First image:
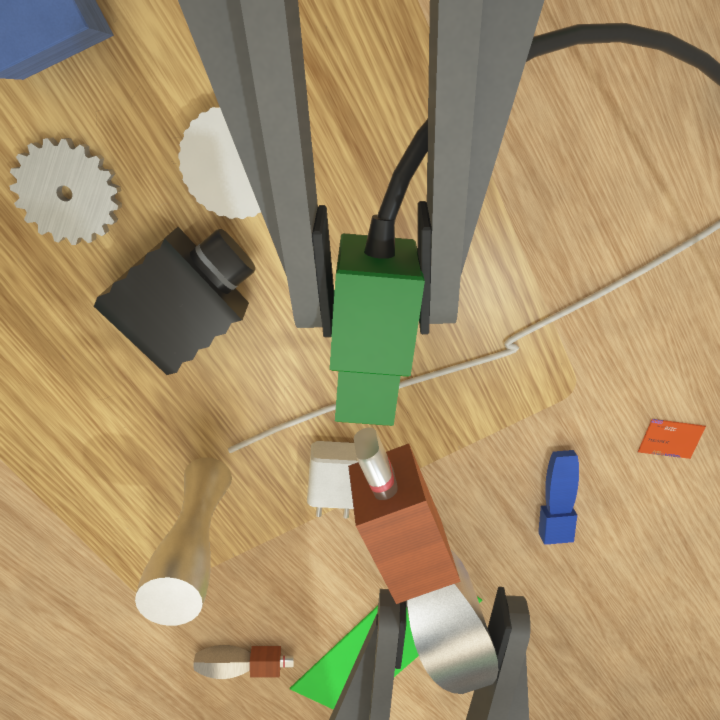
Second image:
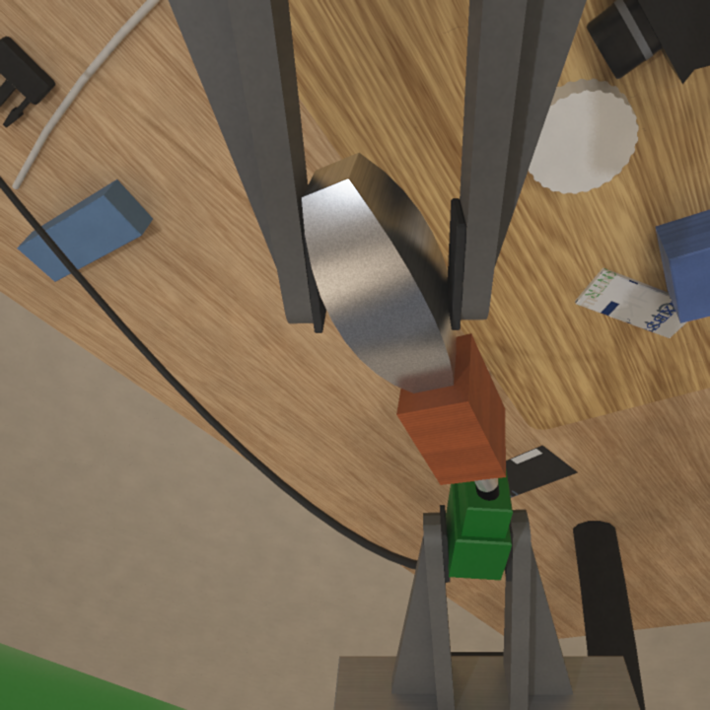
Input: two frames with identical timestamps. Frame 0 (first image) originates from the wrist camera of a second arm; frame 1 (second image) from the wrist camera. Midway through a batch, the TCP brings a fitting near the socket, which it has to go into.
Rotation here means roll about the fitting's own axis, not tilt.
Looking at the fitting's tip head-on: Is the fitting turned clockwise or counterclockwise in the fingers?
counterclockwise
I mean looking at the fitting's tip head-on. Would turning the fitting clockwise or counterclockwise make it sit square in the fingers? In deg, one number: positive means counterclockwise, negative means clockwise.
-8
